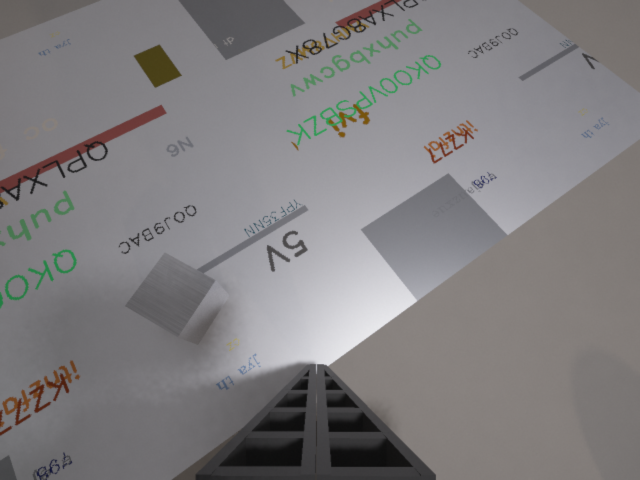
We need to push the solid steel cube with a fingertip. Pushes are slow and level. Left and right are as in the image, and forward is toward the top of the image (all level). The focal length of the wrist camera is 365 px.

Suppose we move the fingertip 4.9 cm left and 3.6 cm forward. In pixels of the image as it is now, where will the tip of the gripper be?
[207, 292]

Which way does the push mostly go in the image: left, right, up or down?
left

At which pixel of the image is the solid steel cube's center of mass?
[181, 300]

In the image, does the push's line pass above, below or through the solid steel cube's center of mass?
Above it

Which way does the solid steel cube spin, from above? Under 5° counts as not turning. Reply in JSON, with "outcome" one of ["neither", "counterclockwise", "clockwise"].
{"outcome": "counterclockwise"}
